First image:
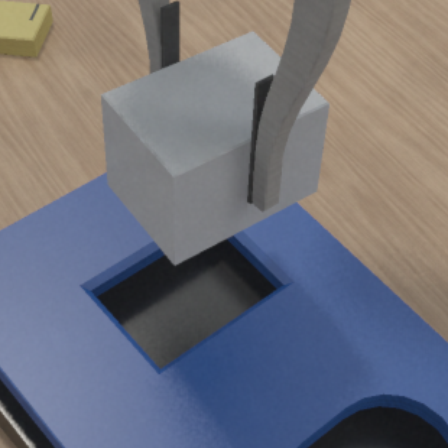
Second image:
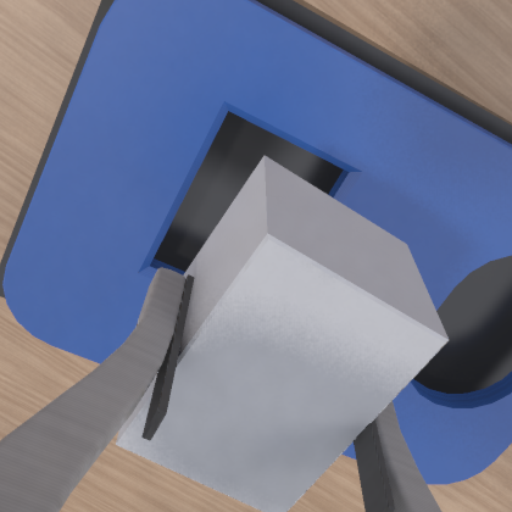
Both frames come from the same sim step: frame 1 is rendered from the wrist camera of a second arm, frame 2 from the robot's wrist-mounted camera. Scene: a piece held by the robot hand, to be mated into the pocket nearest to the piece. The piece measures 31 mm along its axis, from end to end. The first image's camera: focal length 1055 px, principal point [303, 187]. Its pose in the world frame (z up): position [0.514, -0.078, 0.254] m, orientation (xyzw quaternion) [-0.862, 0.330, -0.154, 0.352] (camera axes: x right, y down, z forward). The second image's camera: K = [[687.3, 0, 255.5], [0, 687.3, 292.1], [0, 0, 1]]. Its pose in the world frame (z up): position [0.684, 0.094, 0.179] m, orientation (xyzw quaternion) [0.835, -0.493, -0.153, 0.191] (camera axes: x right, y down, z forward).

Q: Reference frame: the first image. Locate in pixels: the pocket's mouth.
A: [188, 283]
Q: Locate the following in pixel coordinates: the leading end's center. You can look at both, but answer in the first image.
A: [213, 189]
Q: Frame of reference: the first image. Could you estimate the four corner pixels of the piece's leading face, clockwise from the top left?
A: [110, 186], [246, 122], [314, 192], [175, 264]
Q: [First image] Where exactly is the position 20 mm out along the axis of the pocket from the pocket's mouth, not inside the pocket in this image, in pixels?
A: [191, 239]
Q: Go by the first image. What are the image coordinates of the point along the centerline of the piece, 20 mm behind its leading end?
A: [215, 133]
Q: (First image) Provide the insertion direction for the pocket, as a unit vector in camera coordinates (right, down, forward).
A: [-0.11, 0.64, 0.76]
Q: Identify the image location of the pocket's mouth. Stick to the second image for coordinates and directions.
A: [246, 224]
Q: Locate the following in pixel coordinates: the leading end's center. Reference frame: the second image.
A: [270, 289]
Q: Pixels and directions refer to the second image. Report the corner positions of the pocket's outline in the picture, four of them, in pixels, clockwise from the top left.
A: [228, 113], [350, 175], [261, 317], [148, 270]
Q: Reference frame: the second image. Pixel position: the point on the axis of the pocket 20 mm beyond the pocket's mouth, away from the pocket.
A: [248, 265]
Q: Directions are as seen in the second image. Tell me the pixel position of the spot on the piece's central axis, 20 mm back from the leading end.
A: [272, 351]
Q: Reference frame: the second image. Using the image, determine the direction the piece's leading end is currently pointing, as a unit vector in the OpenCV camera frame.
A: [0.00, -0.50, 0.87]
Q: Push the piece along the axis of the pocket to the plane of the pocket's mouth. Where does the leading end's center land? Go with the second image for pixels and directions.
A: [261, 206]
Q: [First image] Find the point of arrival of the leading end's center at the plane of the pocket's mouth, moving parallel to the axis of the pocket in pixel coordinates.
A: [206, 275]
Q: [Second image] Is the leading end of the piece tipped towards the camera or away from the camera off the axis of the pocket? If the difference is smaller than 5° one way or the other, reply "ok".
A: ok
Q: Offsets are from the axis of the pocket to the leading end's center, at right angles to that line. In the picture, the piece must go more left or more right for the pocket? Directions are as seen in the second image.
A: More left
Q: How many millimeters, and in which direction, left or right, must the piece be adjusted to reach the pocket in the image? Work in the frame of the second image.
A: 3.8 mm, left
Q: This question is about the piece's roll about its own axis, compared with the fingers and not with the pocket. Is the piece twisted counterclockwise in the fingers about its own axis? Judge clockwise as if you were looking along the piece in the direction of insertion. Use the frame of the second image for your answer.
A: no
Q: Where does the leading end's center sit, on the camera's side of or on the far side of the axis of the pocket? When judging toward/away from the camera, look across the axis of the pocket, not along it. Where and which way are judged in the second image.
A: camera's side
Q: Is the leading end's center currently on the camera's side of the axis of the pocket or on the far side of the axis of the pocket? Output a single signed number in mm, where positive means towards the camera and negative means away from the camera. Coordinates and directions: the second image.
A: 4.2
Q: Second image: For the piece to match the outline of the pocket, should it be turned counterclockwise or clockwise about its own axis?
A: counterclockwise
